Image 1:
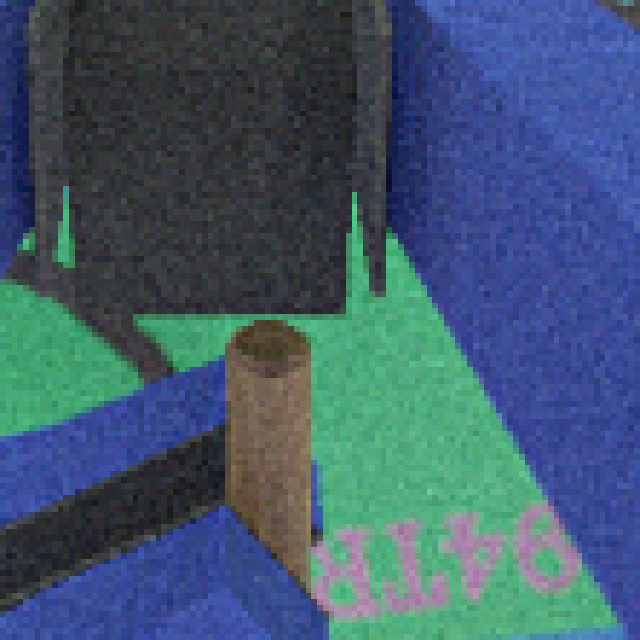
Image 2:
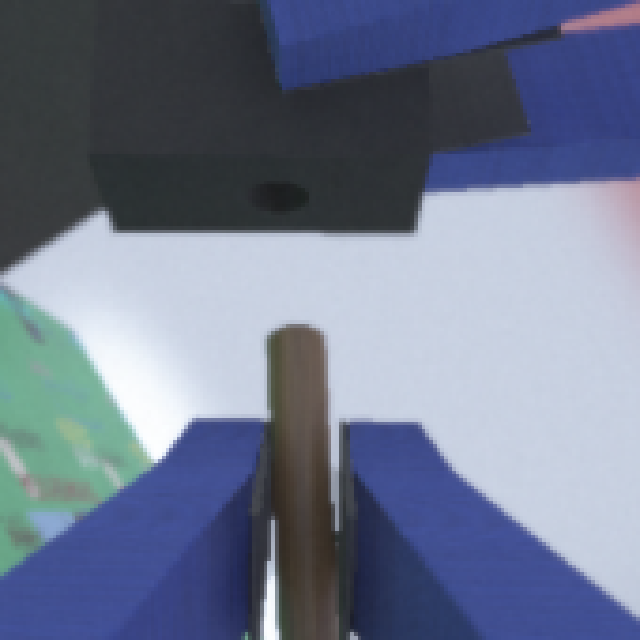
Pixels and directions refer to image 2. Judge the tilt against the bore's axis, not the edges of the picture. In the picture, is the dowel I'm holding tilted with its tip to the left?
Yes
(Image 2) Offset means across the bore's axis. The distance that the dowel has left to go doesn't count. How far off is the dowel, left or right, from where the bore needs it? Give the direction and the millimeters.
2.3 mm right
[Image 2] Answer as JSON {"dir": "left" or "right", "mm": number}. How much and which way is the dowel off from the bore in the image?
{"dir": "right", "mm": 2.3}
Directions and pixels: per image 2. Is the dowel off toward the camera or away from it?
away
